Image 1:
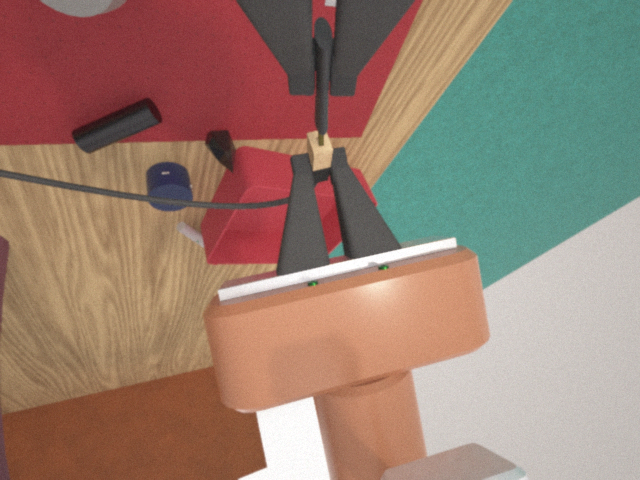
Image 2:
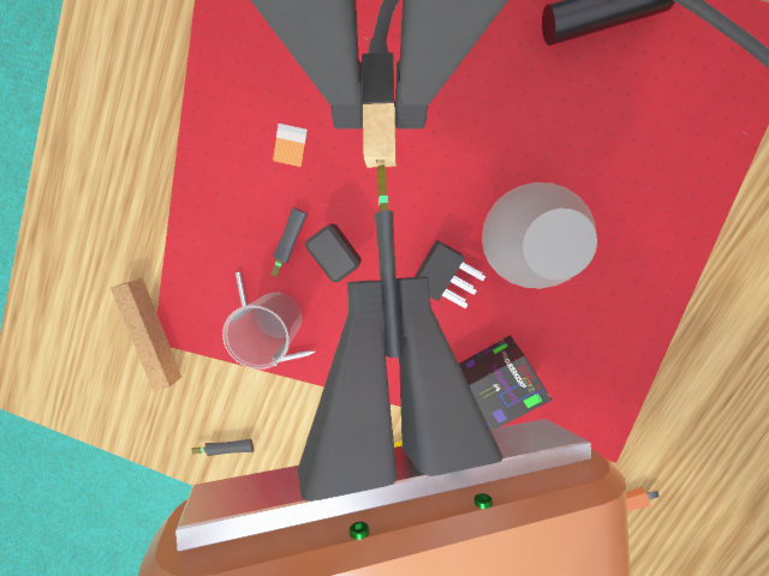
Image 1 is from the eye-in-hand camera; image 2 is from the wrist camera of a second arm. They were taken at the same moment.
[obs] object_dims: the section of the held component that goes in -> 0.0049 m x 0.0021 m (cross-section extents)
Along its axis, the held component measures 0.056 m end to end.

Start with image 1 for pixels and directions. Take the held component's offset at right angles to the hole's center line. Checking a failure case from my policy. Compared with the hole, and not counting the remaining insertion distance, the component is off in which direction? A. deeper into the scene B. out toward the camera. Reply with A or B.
B
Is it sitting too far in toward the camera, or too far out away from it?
Too far in toward the camera
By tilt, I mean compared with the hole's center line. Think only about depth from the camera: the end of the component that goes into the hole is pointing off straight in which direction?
Away from the camera
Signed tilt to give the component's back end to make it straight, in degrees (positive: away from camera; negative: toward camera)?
+1.7°
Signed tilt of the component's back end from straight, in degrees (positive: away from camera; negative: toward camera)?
-1.7°
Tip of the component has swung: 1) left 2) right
2
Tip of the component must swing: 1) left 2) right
1
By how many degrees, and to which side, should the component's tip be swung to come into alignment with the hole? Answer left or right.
2.3 degrees, left
